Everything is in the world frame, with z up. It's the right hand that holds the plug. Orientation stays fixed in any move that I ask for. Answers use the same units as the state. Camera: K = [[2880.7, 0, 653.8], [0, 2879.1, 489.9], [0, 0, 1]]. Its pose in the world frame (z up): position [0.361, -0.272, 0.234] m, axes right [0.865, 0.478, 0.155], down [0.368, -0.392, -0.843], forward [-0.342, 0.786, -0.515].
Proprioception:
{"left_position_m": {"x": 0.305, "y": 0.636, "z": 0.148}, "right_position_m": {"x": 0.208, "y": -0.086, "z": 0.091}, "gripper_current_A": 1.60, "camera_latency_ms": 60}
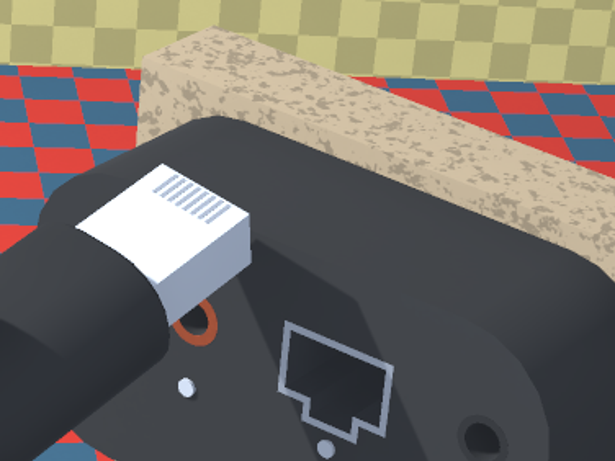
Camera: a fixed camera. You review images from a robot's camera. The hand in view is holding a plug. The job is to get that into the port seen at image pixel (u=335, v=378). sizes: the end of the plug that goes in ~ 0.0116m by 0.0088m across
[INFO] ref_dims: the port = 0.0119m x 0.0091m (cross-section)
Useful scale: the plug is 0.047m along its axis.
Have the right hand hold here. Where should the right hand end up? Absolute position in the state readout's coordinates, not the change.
{"x": 0.208, "y": -0.086, "z": 0.091}

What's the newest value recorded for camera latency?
60 ms

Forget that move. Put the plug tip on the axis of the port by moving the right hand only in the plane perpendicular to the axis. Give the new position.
{"x": 0.221, "y": -0.086, "z": 0.075}
